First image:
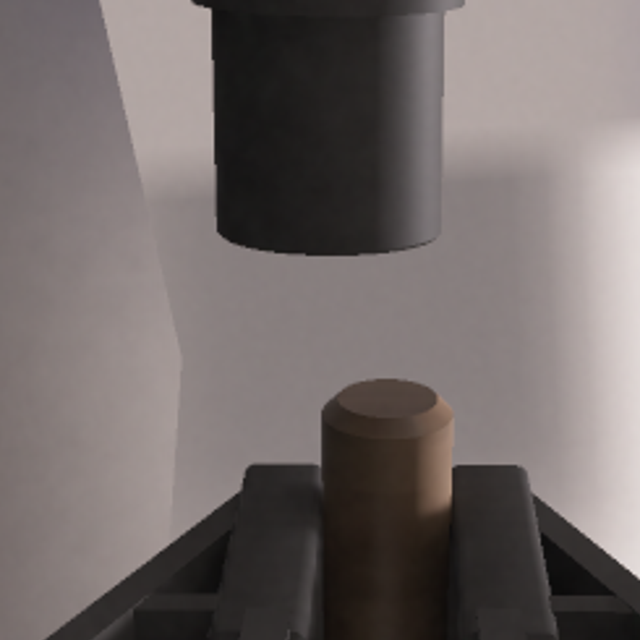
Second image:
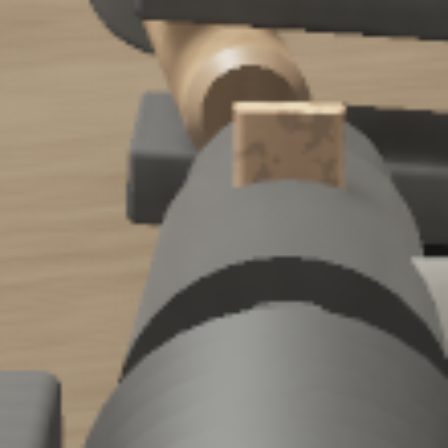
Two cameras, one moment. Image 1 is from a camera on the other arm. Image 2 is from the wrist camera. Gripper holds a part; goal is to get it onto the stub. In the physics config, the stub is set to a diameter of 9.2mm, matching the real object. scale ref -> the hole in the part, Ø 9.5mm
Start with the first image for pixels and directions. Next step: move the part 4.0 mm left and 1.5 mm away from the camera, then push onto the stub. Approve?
No. That move goes the wrong way. Swing the part's rear end 7° toward the camera, pivoting on its leading end. Move the part 4.0 mm right and 1.5 mm away from the camera. Then guide it straight on.
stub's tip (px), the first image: (387, 398)
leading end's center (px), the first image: (329, 233)
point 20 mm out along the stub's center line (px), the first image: (390, 110)
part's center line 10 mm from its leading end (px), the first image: (328, 77)
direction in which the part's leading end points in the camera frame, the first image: [-0.02, 0.92, 0.39]
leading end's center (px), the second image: (290, 213)
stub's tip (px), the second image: (250, 114)
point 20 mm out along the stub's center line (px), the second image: (283, 182)
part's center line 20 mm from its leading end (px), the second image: (289, 292)
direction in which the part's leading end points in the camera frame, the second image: [-0.05, -0.39, 0.92]
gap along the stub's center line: 12.3 mm
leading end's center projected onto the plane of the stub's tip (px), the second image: (269, 169)
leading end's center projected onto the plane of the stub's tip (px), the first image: (330, 406)
